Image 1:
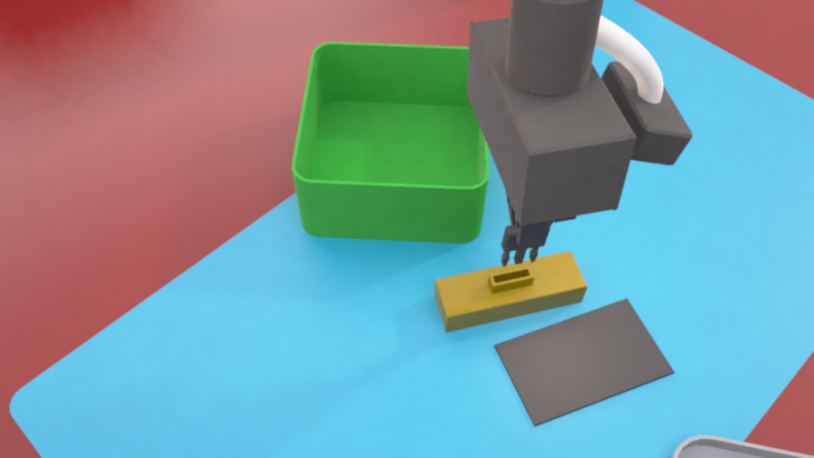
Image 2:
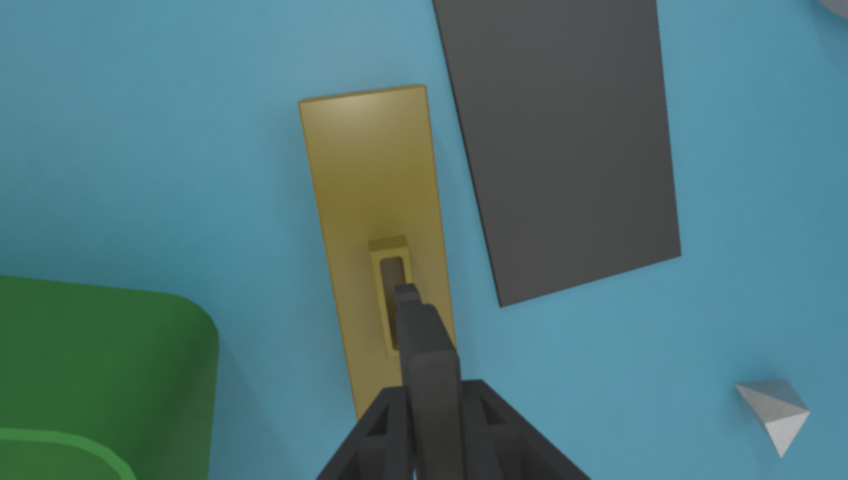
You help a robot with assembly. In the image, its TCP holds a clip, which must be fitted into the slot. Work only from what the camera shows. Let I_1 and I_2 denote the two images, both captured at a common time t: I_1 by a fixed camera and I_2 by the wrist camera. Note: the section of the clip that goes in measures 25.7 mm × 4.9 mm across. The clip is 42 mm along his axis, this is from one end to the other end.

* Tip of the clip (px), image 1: (517, 261)
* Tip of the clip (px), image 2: (408, 331)
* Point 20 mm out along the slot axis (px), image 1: (514, 260)

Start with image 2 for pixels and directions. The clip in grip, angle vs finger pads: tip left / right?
Left

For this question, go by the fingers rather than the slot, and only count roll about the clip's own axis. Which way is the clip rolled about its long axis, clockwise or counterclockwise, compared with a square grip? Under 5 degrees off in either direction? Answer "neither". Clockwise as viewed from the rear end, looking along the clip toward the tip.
neither

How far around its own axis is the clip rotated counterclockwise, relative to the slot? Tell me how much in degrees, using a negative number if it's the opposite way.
-3

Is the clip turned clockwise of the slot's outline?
Yes.

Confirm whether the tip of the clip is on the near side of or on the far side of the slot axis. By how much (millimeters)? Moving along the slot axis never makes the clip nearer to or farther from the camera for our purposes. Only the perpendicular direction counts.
Near side, 1.8 mm

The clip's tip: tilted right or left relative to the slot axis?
Left

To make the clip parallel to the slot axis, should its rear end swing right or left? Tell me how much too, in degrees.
Left, 2 degrees
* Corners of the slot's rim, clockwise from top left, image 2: (378, 259), (402, 255), (415, 347), (393, 351)
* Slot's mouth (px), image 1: (511, 275)
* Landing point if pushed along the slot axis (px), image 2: (400, 297)
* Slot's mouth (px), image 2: (397, 304)
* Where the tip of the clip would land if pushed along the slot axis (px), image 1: (514, 276)

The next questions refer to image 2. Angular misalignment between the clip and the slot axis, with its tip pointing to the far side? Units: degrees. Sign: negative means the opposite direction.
2

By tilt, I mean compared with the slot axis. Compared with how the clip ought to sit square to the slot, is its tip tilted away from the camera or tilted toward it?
Away from the camera
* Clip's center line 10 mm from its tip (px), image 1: (520, 253)
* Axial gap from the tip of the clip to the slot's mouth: 19.6 mm
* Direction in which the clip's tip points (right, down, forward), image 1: [-0.05, 0.57, 0.82]

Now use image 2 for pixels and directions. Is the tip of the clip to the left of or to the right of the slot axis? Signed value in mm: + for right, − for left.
1.1

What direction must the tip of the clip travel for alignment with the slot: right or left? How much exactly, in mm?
Left, 1.1 mm

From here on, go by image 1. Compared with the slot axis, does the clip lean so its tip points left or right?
Left

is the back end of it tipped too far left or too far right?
right
